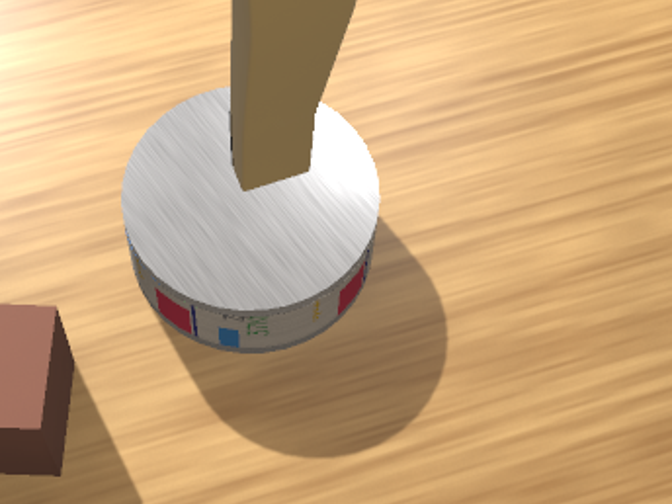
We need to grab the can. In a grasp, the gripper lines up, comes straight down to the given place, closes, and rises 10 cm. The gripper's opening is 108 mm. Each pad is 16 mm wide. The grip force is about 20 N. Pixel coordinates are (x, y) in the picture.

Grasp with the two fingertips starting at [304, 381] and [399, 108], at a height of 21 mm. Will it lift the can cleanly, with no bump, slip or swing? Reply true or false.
false
